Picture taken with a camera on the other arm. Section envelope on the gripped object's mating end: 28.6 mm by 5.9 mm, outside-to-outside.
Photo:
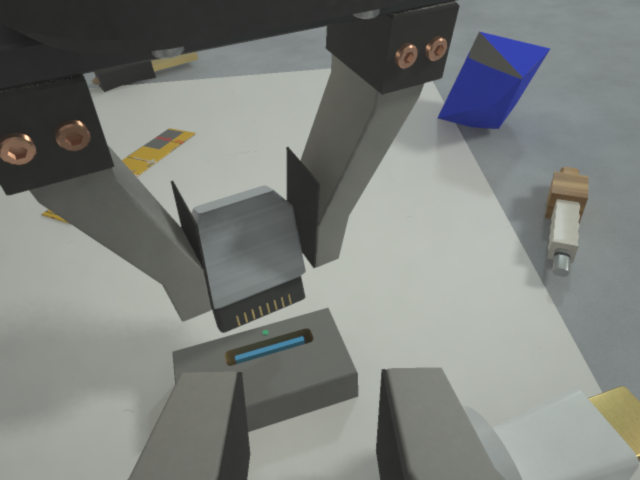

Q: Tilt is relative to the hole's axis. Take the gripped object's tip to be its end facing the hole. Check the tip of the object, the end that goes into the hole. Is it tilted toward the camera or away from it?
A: Toward the camera
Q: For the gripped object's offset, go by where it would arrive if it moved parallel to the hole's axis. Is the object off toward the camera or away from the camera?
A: away from the camera
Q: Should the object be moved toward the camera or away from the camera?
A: toward the camera
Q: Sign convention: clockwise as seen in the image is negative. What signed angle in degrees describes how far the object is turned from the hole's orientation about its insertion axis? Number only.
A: 13
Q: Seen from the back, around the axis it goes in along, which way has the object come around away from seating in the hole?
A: Counterclockwise
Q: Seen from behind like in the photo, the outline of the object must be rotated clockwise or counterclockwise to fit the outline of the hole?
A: clockwise
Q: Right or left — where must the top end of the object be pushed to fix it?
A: It must be pushed to the right.
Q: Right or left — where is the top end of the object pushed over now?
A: It is pushed over to the left.
